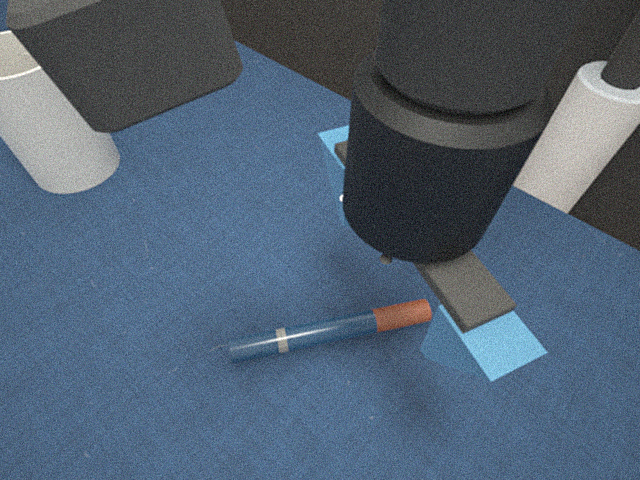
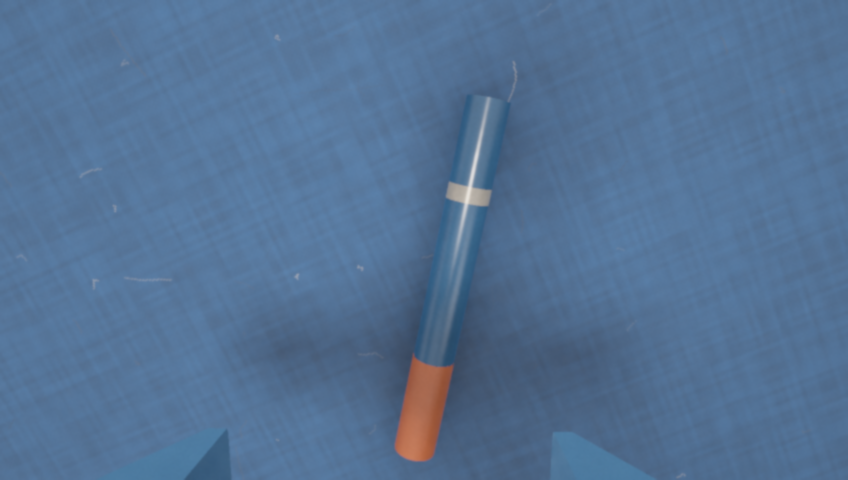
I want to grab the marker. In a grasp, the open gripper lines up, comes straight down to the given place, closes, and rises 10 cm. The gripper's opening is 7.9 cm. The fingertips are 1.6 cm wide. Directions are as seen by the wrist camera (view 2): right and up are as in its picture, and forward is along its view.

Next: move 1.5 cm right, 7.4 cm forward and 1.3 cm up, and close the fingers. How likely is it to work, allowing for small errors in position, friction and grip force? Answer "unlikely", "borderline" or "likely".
borderline

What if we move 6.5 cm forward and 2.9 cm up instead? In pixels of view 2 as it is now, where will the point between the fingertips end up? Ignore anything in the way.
(400, 307)

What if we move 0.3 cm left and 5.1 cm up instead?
(378, 249)
